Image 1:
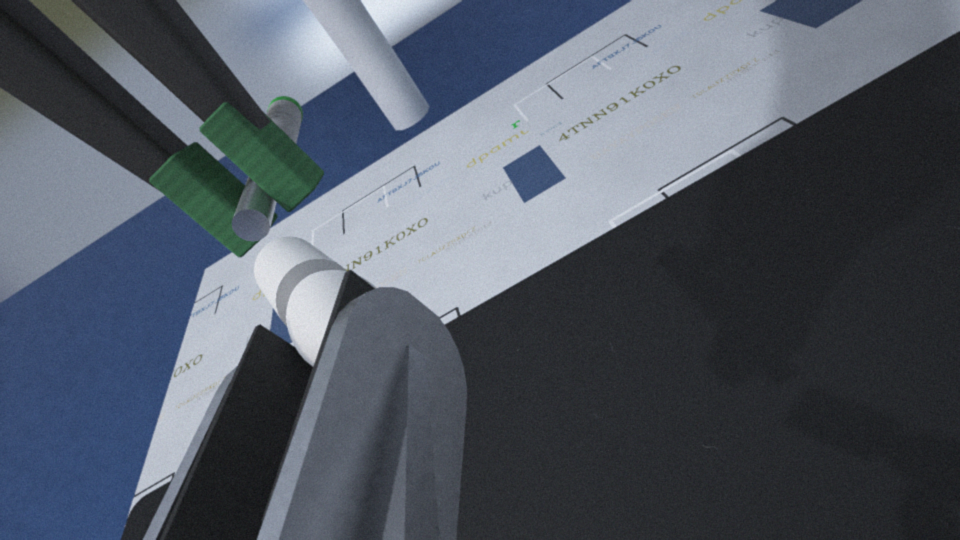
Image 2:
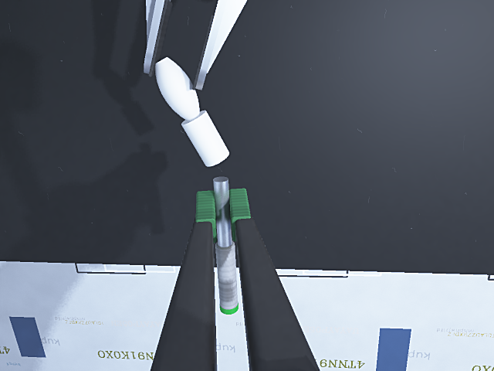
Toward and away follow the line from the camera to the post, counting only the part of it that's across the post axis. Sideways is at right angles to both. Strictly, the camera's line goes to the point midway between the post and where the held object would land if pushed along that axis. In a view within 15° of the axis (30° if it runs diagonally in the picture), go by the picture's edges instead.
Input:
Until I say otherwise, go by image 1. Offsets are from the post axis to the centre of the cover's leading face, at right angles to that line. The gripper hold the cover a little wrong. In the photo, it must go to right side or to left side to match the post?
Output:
Left side

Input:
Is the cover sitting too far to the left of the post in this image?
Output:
No

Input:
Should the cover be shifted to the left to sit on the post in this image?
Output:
Yes

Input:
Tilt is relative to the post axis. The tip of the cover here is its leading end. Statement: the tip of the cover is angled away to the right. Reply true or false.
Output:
false

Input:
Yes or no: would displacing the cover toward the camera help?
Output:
Yes

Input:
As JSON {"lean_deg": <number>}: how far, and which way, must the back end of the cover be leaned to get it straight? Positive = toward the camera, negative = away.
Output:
{"lean_deg": -22}

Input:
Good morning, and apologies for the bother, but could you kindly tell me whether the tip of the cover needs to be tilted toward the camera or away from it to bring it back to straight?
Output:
Toward
